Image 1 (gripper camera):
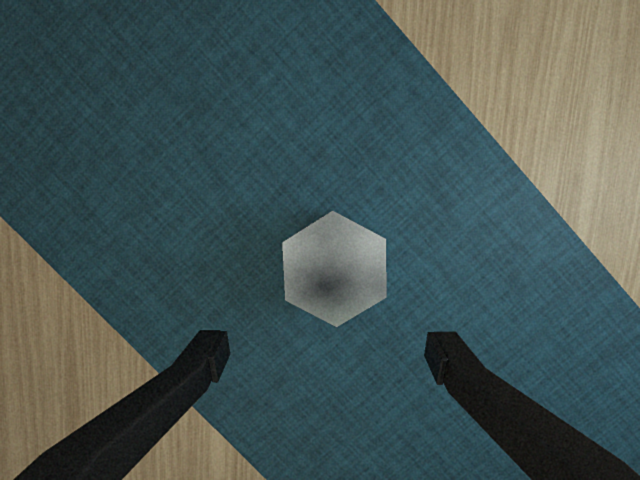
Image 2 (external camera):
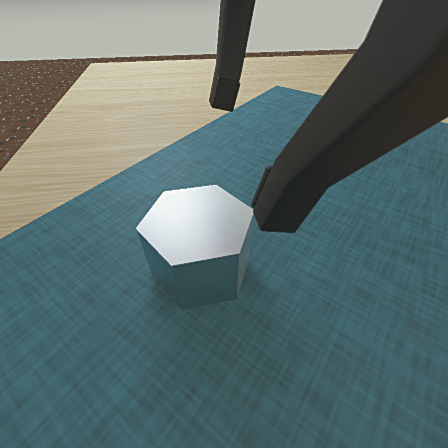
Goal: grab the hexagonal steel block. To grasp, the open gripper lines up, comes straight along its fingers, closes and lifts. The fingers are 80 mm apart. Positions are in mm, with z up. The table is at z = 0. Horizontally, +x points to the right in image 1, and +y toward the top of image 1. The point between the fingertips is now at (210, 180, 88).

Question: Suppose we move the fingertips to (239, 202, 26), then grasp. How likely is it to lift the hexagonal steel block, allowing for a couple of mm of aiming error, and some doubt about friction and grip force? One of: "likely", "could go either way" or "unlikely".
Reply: unlikely

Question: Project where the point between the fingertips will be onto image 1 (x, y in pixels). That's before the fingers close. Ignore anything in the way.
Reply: (373, 262)

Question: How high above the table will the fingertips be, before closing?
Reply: 26 mm
